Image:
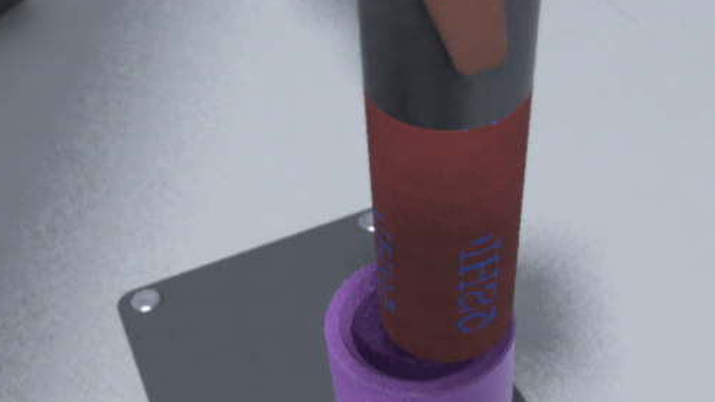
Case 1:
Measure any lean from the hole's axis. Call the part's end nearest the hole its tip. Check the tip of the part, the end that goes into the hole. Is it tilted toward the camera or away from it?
Away from it
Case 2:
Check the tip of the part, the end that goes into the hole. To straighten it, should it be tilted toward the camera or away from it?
Toward the camera
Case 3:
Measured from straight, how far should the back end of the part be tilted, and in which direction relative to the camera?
4°, away from the camera
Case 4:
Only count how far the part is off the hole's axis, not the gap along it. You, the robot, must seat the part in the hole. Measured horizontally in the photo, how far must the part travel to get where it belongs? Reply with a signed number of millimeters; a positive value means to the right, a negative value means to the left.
-3.7 mm
